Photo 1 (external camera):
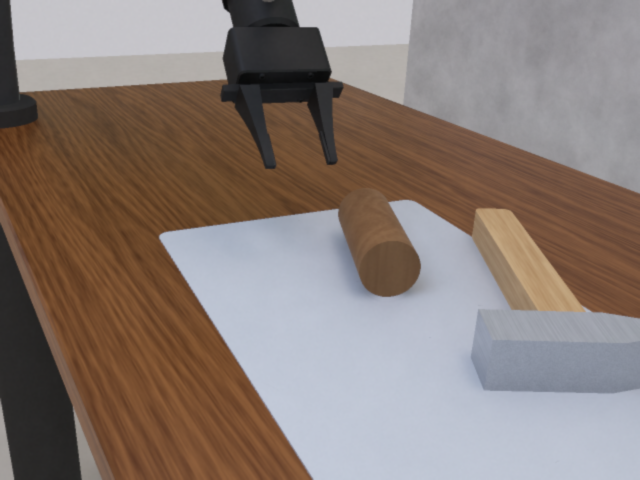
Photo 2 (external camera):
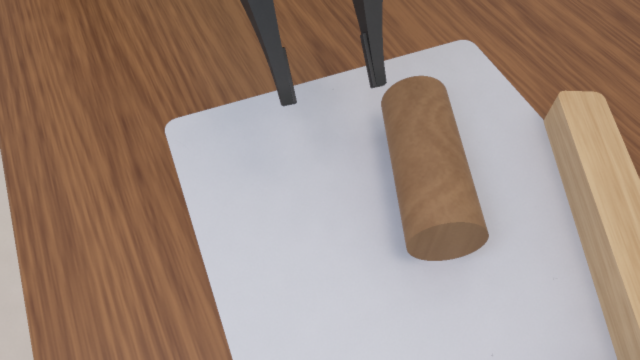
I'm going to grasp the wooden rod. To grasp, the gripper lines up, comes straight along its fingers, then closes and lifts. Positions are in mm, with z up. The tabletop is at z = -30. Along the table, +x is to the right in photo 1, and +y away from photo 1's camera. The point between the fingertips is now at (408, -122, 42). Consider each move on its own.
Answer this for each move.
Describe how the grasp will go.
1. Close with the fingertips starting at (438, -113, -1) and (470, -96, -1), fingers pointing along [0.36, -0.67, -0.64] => A finger hits the wooden rod on the way in.
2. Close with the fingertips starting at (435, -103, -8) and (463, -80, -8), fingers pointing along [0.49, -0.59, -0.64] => A finger hits the wooden rod on the way in.
